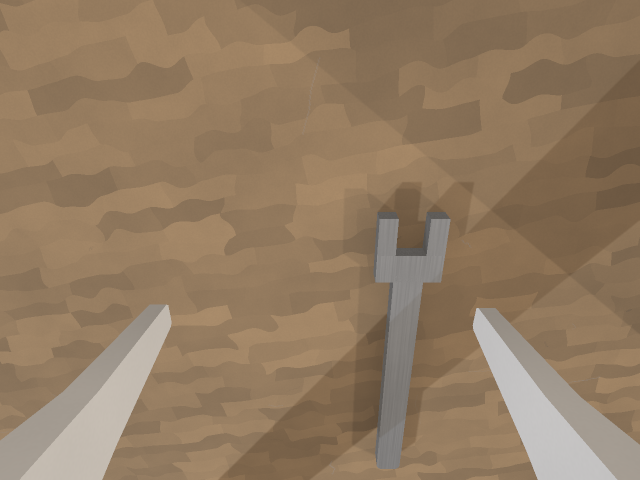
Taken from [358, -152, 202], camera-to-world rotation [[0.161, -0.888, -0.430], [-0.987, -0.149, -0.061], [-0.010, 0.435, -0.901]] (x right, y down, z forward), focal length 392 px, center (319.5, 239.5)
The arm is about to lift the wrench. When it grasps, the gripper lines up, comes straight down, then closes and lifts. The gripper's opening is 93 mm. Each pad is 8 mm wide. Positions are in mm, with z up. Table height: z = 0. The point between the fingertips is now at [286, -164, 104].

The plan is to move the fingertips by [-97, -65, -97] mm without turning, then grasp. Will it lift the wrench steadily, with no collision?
Yes
